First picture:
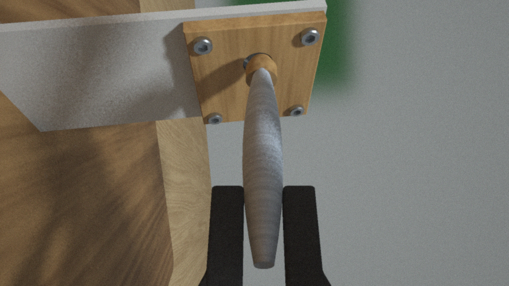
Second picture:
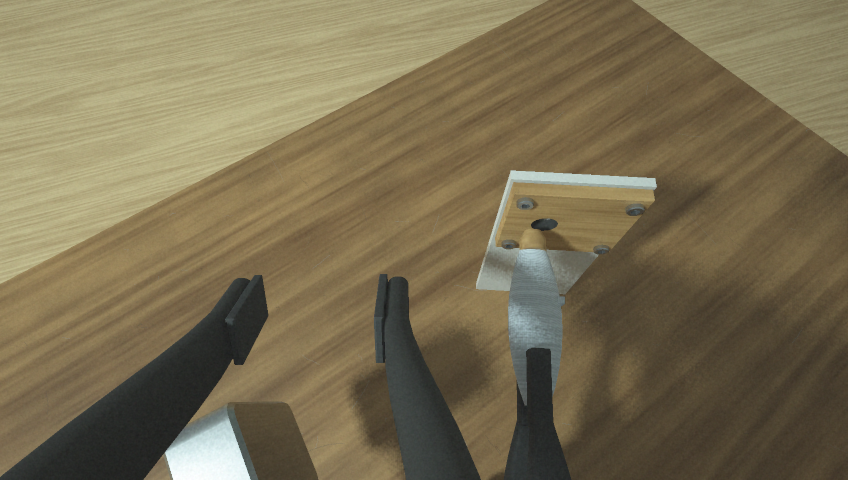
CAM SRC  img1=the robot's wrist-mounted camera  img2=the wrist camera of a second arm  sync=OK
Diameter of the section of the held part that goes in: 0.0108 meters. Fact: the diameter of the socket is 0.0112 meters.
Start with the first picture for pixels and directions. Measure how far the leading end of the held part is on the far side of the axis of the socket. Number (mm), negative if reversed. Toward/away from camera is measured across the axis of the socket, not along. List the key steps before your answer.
The first picture: tip at (261, 61), socket at (257, 63)
The second picture: tip at (532, 231), socket at (544, 224)
Let g be the gap along the axis, d the offset away from the first picture's camera, and s the offset to the right in the first picture
s ≈ 1.3 mm
In the first picture it looks -0.6 mm out along the axis: 0.73 g + 0.69 d = -0.6
In the second picture it looks -5.0 mm across the axis (right is positive): 0.99 d + 0.14 s = -5.0
Solving: g = 4.1 mm, d = -5.2 mm
Answer: -5.2
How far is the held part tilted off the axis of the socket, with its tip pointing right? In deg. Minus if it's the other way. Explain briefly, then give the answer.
Tip at (261, 61)
50 mm back along its center line: (263, 193)
If it were straight, that would be at (284, 191)
The difference has a component of 21.1 px left
At about 3.59 px/mm, that's 21.1 / 3.59 = 5.9 mm
Its tail end leans asin(5.9 / 50) = 7° that way, so its tip points right
Answer: 7
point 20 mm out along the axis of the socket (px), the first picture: (265, 106)
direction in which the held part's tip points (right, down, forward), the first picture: [0.00, -0.86, 0.51]
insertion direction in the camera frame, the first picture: [-0.12, -0.85, 0.51]
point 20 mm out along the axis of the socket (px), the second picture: (547, 267)
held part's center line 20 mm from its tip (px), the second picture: (533, 277)
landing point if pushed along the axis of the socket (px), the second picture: (532, 223)
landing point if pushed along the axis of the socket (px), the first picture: (259, 52)
